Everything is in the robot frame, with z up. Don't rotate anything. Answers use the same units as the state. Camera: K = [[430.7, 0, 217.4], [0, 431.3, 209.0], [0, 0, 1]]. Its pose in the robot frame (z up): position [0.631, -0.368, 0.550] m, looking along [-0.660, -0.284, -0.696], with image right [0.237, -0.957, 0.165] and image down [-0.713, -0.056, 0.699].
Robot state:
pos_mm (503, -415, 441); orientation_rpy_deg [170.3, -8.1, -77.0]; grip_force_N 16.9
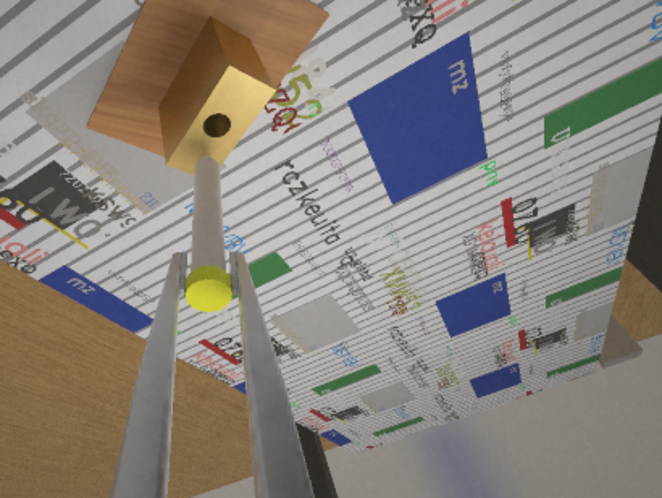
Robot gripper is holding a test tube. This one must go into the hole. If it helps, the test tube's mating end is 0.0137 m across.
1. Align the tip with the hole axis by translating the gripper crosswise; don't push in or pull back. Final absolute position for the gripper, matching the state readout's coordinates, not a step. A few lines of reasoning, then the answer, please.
Now at (503, -415, 441)
Move by (20, -1, 0)
x: 503 + 20 = 523
y: -415 - 1 = -416
z: 441 + 0 = 441
Answer: (523, -416, 441)
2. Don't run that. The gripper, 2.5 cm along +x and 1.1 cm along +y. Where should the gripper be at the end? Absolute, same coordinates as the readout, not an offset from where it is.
(528, -404, 441)
